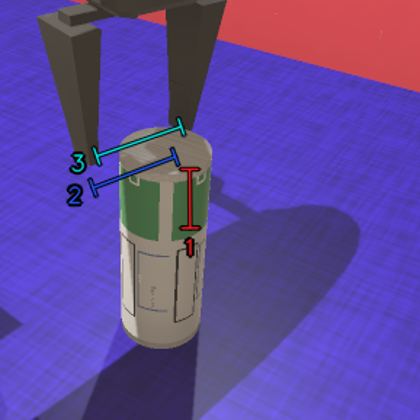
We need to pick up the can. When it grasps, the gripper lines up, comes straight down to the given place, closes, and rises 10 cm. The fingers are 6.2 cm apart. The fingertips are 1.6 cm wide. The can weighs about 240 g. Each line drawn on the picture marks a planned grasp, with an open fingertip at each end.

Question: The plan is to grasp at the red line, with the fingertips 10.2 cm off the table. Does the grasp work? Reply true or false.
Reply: true
